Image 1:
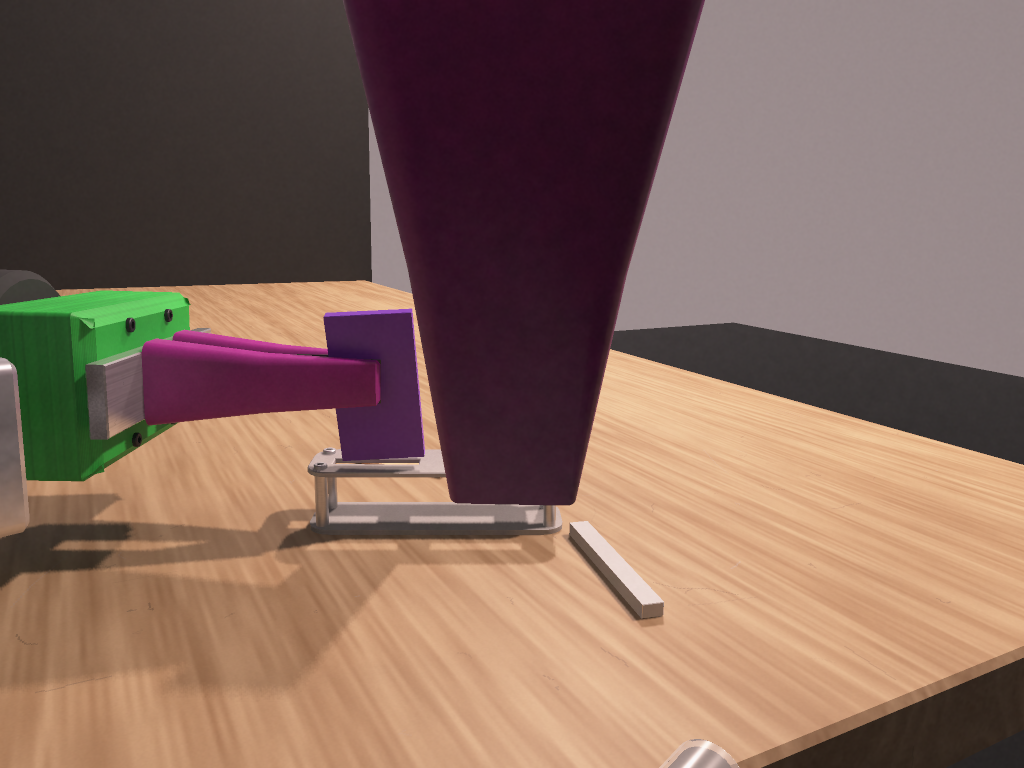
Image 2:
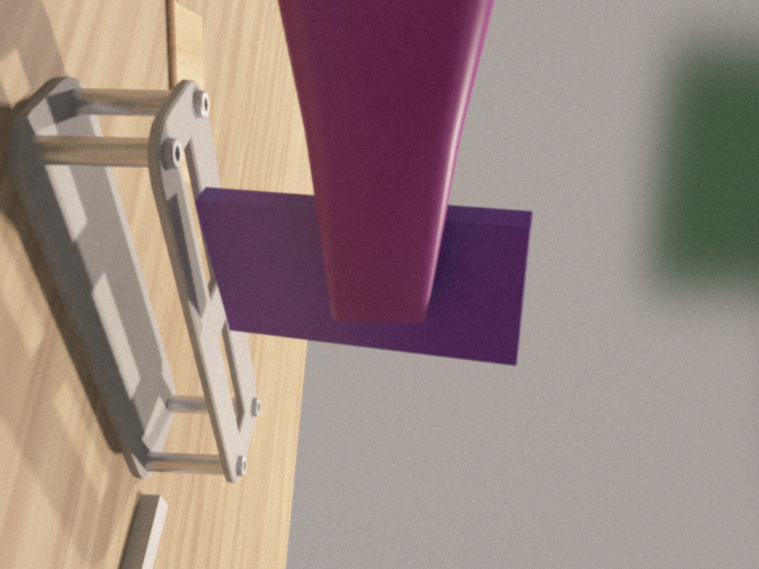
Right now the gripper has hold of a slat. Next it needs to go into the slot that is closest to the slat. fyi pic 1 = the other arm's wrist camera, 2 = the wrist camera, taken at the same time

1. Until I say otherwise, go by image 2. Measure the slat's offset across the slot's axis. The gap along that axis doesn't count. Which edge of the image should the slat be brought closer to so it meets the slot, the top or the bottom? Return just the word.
top

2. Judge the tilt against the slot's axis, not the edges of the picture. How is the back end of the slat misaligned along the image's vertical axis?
Tilted down

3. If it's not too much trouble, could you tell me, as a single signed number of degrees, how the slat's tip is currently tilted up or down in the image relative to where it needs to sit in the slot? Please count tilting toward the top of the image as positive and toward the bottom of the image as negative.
+3°

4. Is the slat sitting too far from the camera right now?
No

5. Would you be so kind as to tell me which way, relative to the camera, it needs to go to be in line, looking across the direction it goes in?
Away from the camera

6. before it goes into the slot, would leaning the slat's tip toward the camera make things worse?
no

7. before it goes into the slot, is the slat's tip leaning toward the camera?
no

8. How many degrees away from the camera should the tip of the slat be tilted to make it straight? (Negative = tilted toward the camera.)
-10°
